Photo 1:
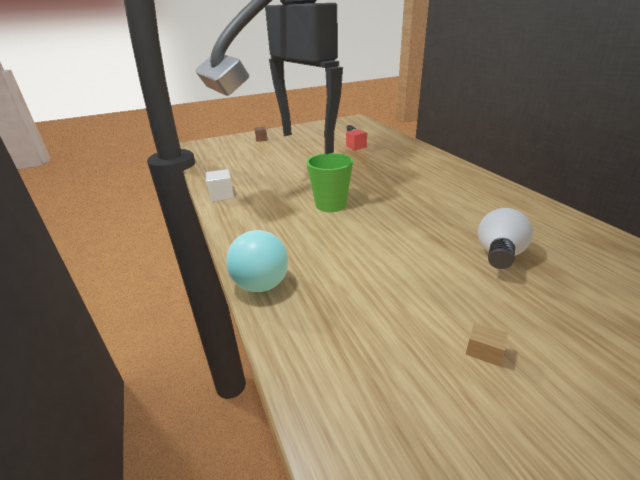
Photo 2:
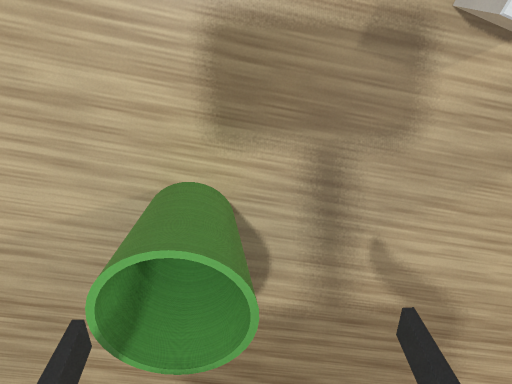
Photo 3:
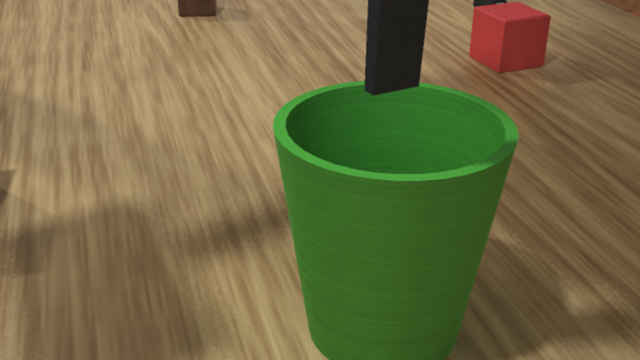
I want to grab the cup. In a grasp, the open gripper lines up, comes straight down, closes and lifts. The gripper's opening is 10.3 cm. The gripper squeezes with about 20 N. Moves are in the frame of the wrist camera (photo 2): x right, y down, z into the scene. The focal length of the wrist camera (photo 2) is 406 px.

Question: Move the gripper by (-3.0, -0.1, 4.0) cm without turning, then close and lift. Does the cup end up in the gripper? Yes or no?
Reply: Yes

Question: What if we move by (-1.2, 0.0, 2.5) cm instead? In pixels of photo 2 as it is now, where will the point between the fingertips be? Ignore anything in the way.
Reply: (217, 306)

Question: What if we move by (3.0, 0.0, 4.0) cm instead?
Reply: (317, 296)
